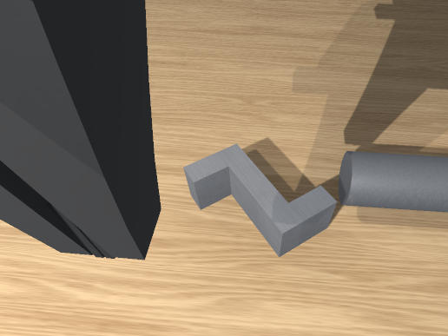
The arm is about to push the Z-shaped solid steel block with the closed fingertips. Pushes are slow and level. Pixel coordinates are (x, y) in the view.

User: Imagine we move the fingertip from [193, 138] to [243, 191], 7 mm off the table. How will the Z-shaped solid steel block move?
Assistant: It slides along with almost no turn.
